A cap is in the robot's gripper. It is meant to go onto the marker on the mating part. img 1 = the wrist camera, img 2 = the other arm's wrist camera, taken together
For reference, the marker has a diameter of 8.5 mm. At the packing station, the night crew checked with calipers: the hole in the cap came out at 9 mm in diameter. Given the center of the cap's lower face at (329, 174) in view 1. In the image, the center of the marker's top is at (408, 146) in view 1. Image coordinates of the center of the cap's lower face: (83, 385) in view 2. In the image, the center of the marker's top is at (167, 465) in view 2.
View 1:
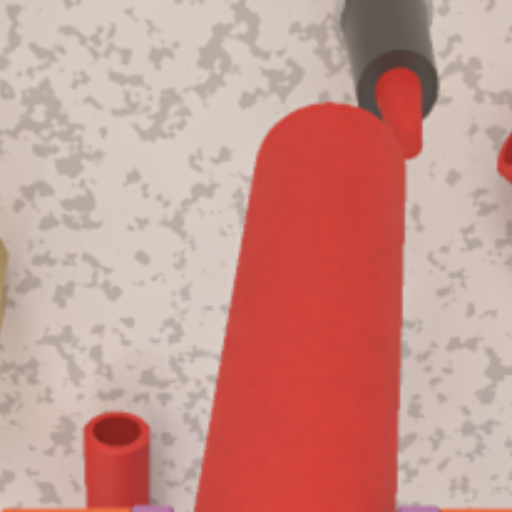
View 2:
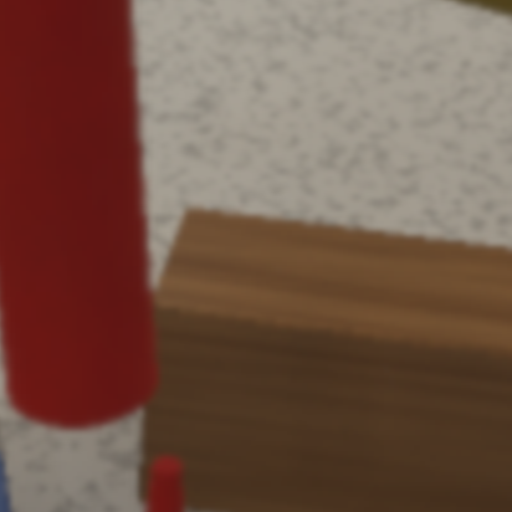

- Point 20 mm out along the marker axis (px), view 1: (432, 269)
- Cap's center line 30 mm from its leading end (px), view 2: (51, 55)
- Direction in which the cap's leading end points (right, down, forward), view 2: [0.02, 0.88, 0.47]
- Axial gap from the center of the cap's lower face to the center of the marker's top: 7.3 mm
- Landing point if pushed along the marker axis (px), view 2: (80, 457)
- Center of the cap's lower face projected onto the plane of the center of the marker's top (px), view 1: (325, 133)

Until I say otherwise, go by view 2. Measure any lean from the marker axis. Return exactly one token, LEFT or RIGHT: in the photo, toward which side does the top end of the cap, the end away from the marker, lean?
LEFT

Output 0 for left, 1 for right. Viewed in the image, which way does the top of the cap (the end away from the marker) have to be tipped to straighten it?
1

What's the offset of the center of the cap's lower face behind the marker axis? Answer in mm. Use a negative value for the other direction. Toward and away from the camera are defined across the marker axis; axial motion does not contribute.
+0.7

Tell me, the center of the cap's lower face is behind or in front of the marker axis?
Behind

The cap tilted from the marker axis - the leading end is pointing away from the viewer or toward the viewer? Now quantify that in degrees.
Away, 1°

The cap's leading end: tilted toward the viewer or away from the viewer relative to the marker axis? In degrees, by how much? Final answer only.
Away, 1°
